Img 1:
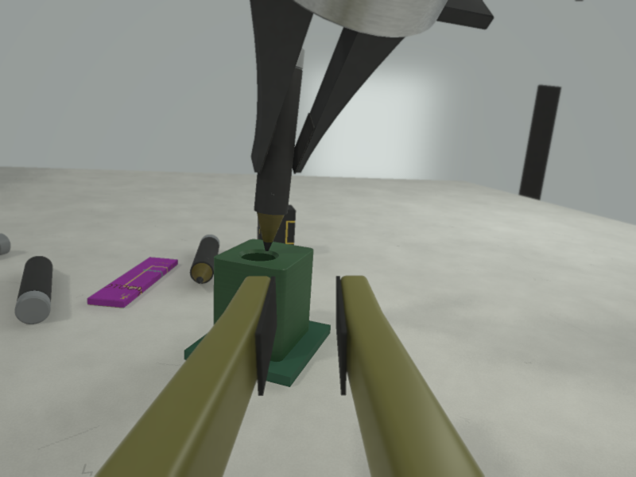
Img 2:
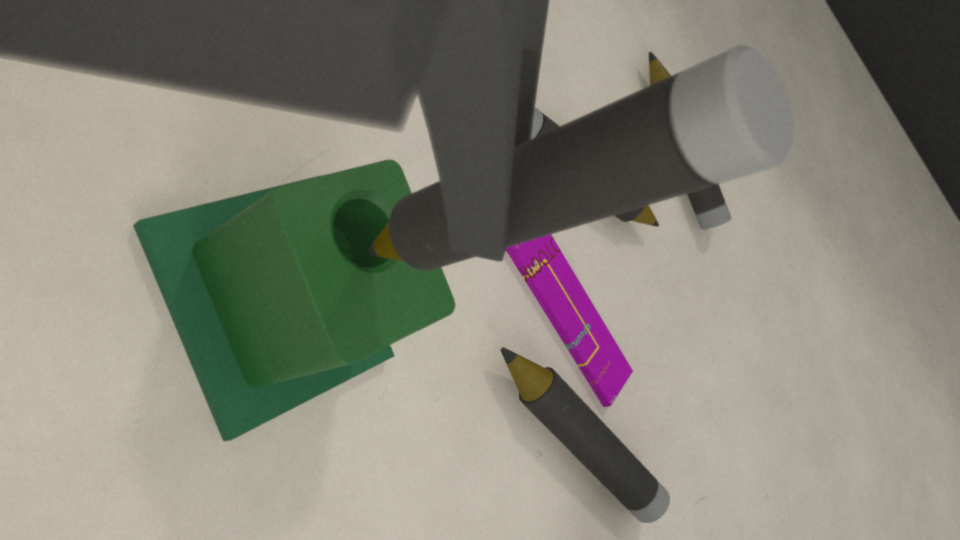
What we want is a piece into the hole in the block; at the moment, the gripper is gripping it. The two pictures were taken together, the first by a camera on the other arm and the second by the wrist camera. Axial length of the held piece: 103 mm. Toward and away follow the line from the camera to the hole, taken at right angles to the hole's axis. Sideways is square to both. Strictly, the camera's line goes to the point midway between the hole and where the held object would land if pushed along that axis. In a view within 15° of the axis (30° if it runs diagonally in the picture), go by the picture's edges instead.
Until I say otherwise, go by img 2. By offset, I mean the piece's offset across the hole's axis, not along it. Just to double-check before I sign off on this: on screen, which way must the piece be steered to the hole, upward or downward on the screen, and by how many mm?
Upward, 4.8 mm

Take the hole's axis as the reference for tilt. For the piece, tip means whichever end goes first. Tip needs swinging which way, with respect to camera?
Toward the camera.

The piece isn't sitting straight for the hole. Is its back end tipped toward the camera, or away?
Toward

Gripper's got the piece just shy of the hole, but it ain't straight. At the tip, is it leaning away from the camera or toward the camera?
Away

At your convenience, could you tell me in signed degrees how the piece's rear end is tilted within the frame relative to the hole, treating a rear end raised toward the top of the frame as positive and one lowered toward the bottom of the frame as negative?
-2°

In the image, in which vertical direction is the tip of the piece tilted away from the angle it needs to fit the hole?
Up

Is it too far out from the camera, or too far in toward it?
Too far in toward the camera, 2.8 mm.

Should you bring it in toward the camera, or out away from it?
Out away from it

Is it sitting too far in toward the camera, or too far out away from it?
Too far in toward the camera
